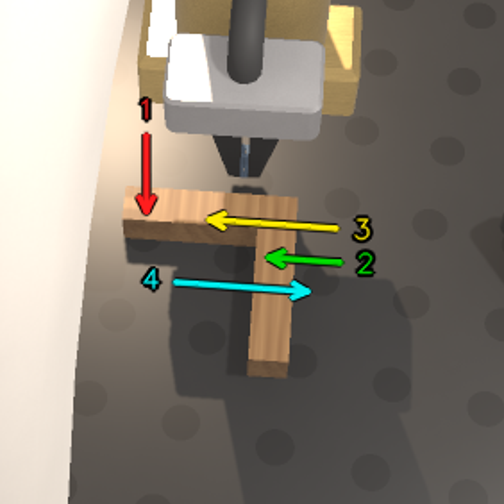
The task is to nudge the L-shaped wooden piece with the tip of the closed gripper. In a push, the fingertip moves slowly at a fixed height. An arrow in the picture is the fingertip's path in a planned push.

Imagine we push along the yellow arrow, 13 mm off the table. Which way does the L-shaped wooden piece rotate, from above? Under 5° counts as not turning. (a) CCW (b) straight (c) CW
a

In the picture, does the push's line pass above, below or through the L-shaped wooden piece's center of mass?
Above it

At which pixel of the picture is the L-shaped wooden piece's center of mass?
(237, 255)

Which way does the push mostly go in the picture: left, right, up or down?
left

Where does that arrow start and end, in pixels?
From (336, 228) to (209, 219)
